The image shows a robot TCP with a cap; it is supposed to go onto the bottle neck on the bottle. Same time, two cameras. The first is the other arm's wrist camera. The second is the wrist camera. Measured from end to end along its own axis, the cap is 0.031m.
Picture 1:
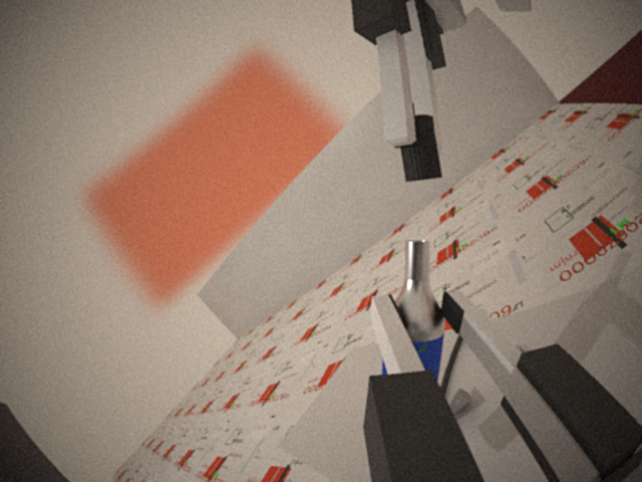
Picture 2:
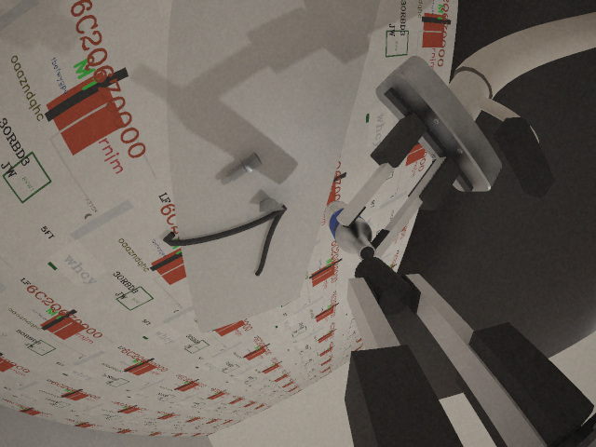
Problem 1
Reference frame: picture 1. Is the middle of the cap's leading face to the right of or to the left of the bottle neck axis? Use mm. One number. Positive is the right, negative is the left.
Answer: 3.6
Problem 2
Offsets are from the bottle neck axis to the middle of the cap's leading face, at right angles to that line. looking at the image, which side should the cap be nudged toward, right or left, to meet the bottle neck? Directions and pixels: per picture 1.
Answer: left
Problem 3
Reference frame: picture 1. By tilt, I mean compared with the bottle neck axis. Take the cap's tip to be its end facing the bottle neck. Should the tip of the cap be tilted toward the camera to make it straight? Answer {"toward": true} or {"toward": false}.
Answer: {"toward": true}
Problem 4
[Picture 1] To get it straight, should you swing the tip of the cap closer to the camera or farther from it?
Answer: closer
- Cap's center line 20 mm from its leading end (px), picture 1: [417, 140]
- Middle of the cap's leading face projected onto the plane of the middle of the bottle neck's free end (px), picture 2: [357, 253]
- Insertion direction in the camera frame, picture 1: [0.01, 1.00, 0.06]
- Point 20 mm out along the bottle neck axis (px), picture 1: [417, 198]
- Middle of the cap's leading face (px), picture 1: [424, 179]
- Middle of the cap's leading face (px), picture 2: [369, 271]
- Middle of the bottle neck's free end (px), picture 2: [367, 253]
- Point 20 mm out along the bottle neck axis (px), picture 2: [376, 264]
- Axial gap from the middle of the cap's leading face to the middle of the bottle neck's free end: 30.1 mm
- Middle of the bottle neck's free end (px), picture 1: [417, 240]
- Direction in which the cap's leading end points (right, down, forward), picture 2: [-0.19, -0.28, 0.94]
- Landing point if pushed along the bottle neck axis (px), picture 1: [425, 240]
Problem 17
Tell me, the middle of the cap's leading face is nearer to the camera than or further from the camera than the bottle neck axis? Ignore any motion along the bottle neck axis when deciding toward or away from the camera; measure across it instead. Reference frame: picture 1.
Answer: Further
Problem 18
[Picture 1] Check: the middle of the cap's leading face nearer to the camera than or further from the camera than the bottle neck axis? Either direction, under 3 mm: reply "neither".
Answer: Further
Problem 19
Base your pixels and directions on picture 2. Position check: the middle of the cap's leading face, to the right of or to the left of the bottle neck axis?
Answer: Left
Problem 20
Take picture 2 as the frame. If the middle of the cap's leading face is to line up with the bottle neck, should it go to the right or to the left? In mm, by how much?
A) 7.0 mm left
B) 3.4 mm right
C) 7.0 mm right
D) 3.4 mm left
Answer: C
